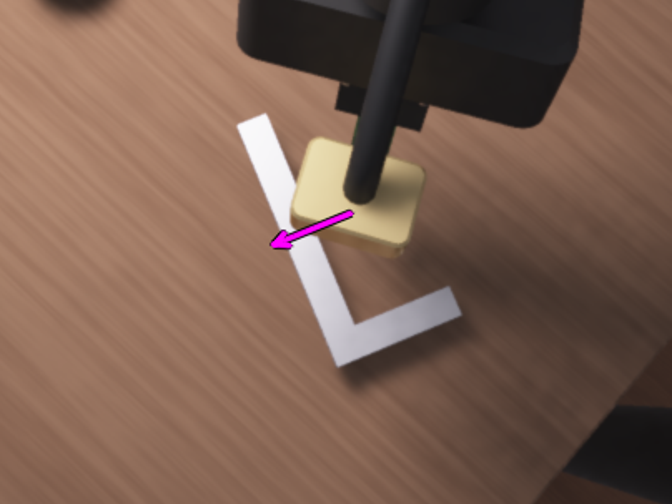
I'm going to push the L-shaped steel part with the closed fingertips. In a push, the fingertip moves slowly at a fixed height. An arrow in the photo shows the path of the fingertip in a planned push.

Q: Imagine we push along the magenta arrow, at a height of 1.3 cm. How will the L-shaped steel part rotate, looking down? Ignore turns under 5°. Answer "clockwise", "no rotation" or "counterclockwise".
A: counterclockwise
